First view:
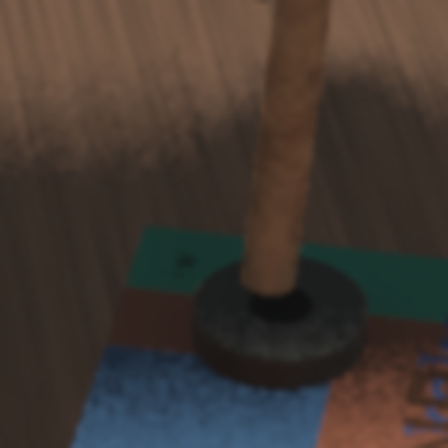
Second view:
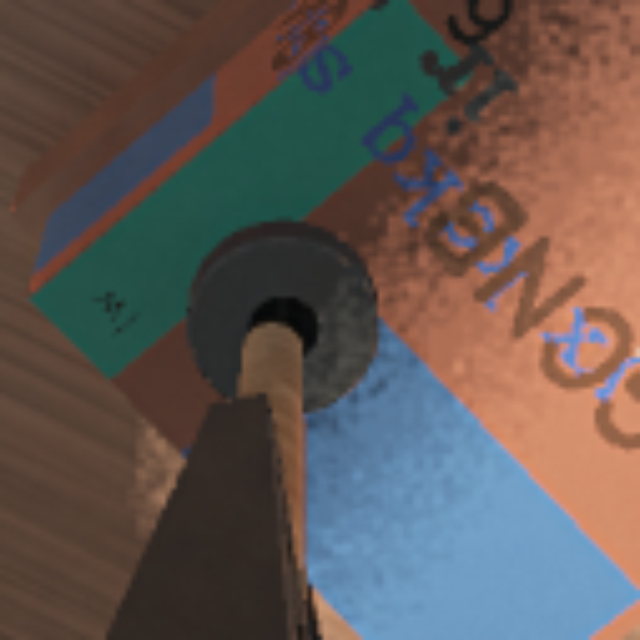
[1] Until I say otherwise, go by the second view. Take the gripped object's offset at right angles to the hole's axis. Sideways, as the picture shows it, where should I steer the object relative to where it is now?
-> Further right

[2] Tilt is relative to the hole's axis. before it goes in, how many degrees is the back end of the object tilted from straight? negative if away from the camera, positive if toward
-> +7°

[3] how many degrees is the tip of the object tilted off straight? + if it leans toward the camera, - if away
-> -7°

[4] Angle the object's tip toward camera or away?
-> toward

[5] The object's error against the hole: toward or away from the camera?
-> Away

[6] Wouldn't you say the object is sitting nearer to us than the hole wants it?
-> No
